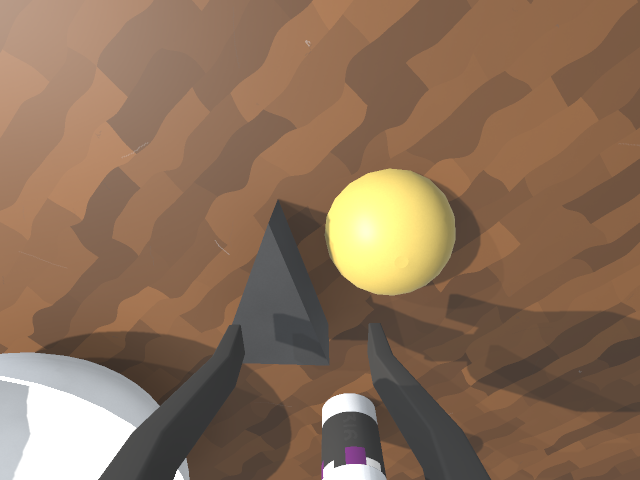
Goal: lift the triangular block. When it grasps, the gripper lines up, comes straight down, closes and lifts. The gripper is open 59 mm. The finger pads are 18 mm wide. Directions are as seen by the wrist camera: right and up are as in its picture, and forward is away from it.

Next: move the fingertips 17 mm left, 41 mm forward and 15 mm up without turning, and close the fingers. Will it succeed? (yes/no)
yes

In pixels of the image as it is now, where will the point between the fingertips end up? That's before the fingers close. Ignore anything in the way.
[279, 292]
